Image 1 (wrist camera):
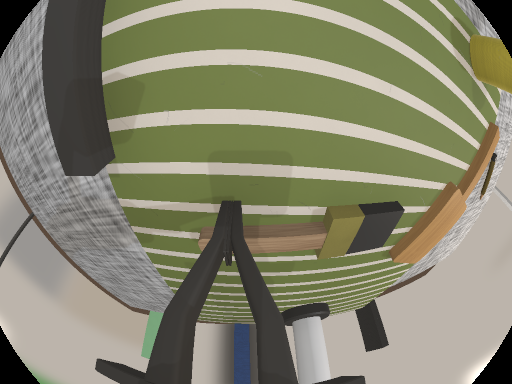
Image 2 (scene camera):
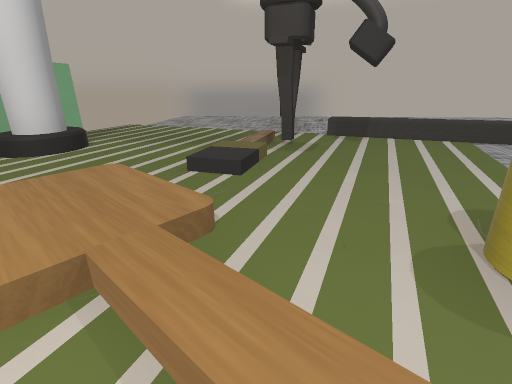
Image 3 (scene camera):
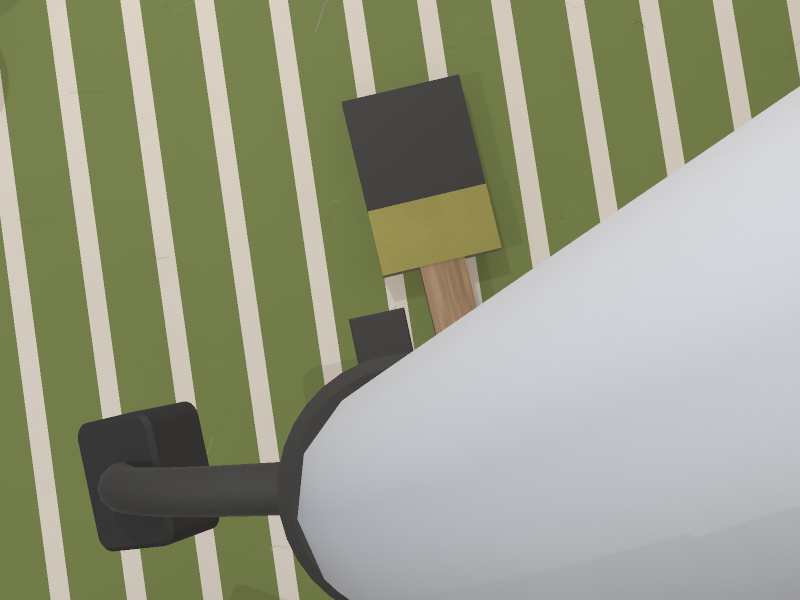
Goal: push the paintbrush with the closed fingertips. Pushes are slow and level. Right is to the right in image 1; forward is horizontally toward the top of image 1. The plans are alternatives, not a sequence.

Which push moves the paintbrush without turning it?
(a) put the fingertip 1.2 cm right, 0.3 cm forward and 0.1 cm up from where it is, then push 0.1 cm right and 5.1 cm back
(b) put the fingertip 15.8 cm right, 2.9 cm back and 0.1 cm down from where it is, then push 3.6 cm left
(b)

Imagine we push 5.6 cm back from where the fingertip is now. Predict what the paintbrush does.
It slides, and turns counterclockwise by about 25° (seen from above).

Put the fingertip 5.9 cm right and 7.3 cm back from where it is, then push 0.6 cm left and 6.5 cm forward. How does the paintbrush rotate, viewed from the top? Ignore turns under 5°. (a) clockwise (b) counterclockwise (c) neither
a

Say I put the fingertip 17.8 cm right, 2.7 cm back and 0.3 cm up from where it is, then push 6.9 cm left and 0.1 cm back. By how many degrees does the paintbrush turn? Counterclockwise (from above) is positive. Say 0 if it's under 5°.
0

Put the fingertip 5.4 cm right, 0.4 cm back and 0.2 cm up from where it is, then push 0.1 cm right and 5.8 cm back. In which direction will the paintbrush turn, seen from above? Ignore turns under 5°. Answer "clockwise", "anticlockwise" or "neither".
anticlockwise

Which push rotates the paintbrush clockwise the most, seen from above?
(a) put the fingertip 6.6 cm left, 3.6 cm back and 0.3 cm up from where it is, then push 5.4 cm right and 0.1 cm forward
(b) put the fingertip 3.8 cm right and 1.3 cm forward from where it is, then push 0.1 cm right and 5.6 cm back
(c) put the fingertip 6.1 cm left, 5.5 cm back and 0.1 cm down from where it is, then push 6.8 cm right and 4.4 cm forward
(c)

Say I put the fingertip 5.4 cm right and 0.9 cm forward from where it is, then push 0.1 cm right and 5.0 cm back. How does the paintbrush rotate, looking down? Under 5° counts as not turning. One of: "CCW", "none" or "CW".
CCW

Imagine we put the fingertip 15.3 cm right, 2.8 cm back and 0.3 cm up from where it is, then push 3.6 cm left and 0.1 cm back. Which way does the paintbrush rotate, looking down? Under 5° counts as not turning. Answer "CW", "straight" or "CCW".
straight
